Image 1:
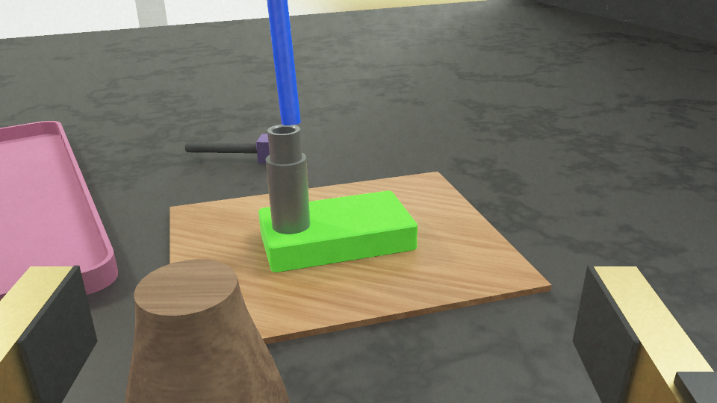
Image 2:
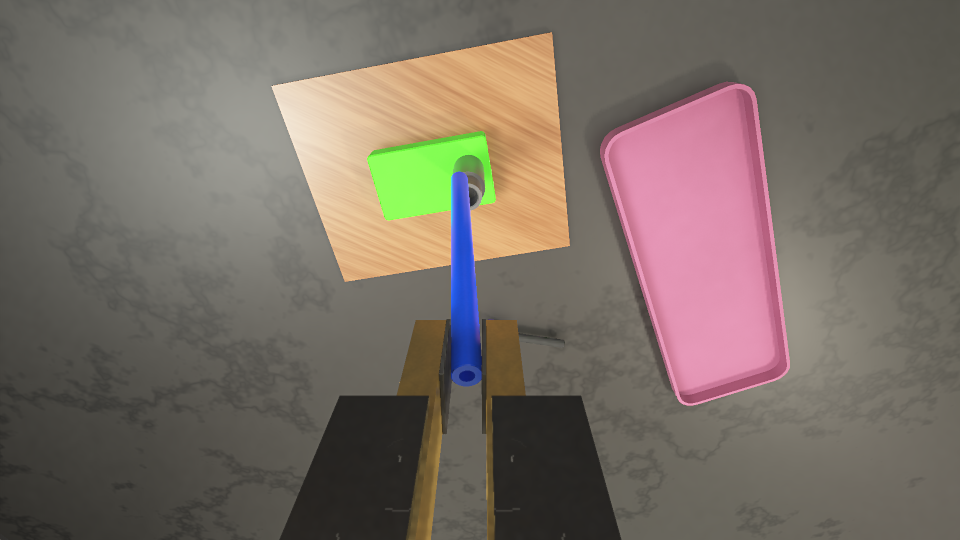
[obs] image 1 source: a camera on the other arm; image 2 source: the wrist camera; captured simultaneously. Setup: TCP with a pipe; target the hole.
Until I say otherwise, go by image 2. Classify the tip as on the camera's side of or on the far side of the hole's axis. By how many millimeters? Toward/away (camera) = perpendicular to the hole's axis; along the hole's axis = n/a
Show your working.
Image 2: tip at [459, 179], hole at [467, 197]
Image 1: tip at [291, 123], hole at [283, 129]
Let g be the gap along the axis, d the offset away from image 2's camera, and s the offset to the right in image 2
s ≈ -4.8 mm
In image 2 it looks -8.4 mm out along the axis: 0.33 g + 0.94 d + 0.03 s = -8.4
In image 1 it looks 2.6 mm out along the axis: 0.94 g + 0.33 d + 0.04 s = 2.6
Solving: g = 6.9 mm, d = -11.2 mm
=> Camera's side, 11.2 mm

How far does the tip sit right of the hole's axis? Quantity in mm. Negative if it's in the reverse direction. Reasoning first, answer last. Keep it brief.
Tip at [459, 179], hole at [467, 197]
Gap along the axis ≈ 6.8 mm
Pushed straight in, it lands at [459, 175]
Its miss has a component of 9.3 px left
Scale that way ≈ 1.96 px/mm
Offset = 9.3 / 1.96 = 4.7 mm
=> -4.7

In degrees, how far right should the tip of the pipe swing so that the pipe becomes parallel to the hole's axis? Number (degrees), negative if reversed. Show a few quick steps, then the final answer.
Tip at [459, 179]
50 mm back along its center line: [461, 229]
If it were straight, that would be at [455, 218]
The difference has a component of 6.5 px right
At about 2.52 px/mm, that's 6.5 / 2.52 = 2.6 mm
Its rear end leans asin(2.6 / 50) = 3° that way, so its tip points left
=> 3

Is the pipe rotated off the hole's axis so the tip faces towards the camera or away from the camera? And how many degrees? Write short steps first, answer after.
Tip at [459, 179]
50 mm back along its center line: [461, 229]
If it were straight, that would be at [455, 218]
The difference has a component of 11.1 px away from the camera
At about 2.33 px/mm, that's 11.1 / 2.33 = 4.8 mm
Its rear end leans asin(4.8 / 50) = 6° that way, so its tip points towards the camera
=> Towards, 6 deg

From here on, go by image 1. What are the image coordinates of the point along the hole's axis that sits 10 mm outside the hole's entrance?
[282, 108]

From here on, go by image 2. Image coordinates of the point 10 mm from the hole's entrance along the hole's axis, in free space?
[467, 204]

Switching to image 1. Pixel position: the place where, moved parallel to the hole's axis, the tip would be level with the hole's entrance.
[292, 137]

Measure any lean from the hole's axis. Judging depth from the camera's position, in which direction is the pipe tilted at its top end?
Away from the camera's position

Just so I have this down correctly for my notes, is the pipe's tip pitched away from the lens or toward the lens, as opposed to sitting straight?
Toward

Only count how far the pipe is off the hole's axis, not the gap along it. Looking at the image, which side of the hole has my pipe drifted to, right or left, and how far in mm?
Right, 3.5 mm

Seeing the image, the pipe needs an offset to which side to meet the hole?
The left
